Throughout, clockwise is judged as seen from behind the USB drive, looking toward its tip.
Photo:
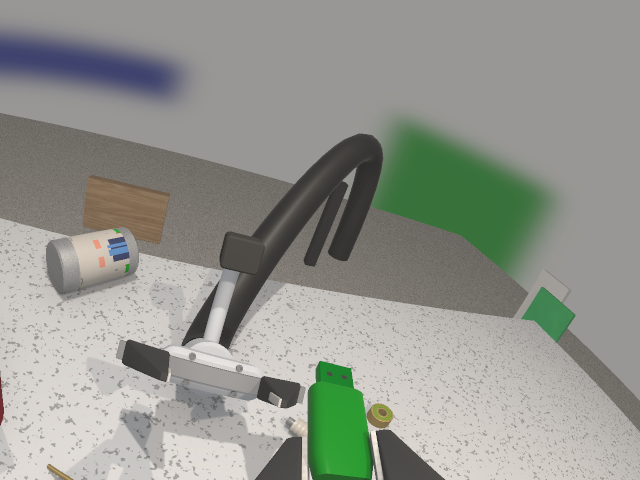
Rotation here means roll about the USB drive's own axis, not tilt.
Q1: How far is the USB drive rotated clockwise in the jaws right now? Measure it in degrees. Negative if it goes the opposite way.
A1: 25
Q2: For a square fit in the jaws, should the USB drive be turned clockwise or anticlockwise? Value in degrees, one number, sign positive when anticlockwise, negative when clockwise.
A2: 25
